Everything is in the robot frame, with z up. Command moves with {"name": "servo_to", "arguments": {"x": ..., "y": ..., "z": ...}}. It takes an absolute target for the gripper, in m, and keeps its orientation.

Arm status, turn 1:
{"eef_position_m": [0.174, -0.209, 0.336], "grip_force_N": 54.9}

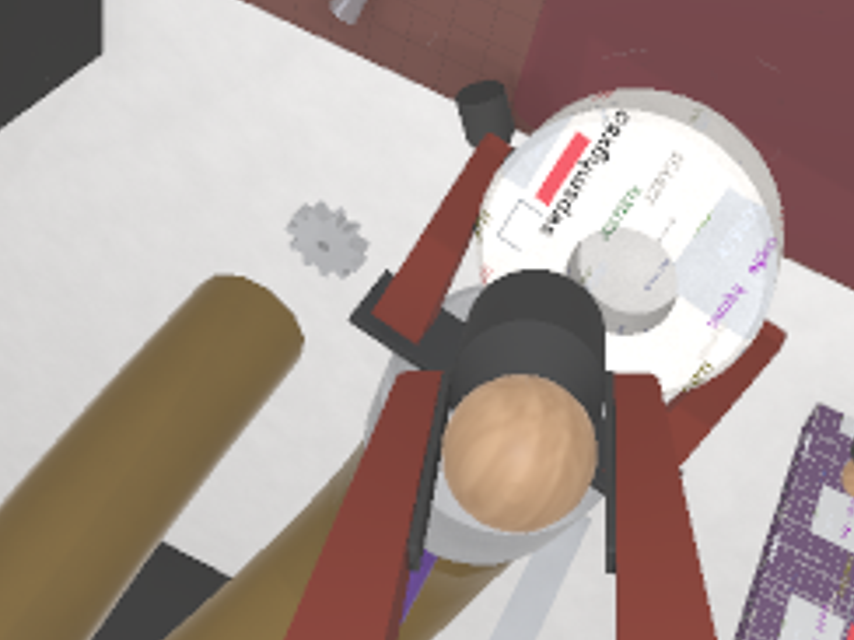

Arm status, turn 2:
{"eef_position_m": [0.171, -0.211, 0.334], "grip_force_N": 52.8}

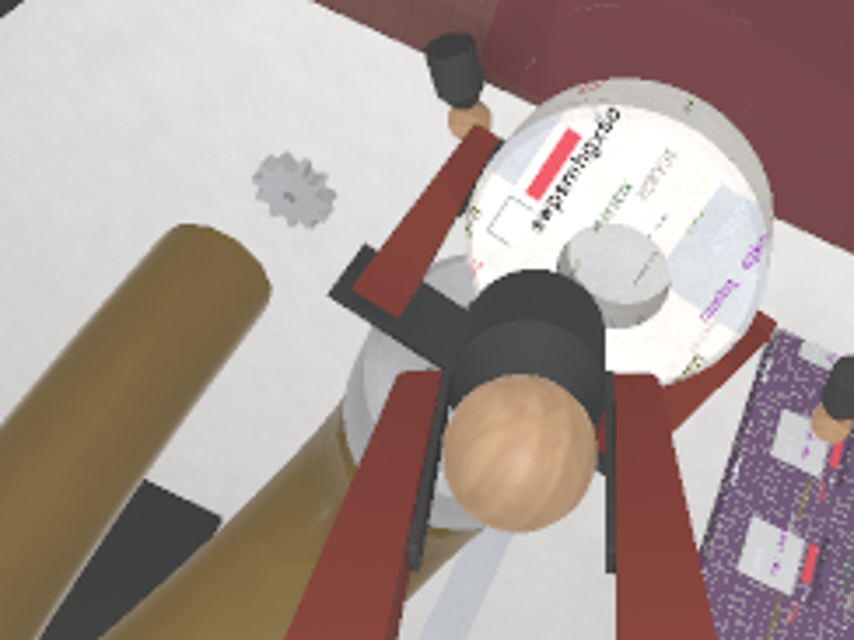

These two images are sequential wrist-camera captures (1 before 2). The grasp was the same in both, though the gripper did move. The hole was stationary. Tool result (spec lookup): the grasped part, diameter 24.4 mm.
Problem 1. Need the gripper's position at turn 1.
[0.174, -0.209, 0.336]
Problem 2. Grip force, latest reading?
52.8 N
